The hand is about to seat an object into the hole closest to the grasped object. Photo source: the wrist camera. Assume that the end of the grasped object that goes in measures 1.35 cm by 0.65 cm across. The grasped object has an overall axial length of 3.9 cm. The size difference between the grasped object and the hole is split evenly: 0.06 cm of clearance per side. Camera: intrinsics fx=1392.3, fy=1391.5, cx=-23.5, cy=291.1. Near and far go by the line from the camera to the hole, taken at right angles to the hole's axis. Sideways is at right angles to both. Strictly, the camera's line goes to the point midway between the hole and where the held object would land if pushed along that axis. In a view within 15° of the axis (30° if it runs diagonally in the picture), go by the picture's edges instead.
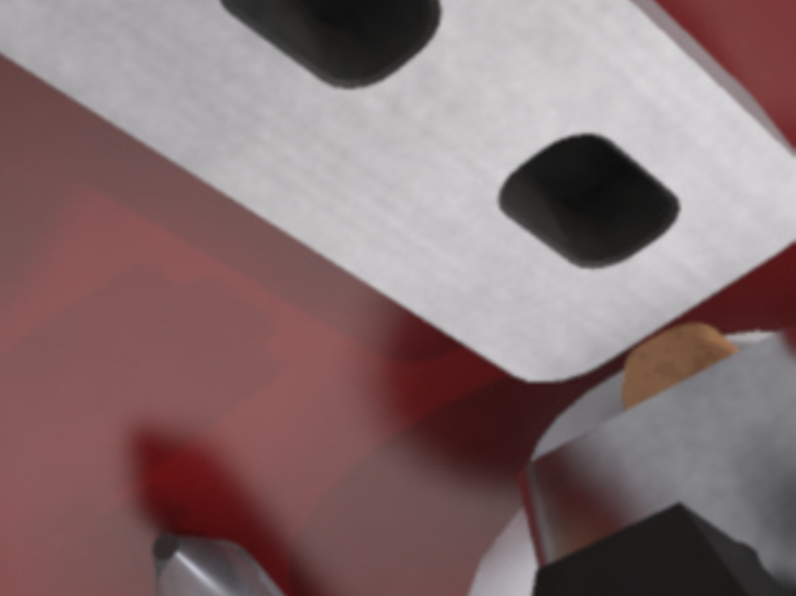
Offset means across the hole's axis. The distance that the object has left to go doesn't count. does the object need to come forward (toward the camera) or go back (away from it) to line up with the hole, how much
back, 4.6 mm
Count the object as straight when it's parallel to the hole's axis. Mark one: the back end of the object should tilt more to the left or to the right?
right
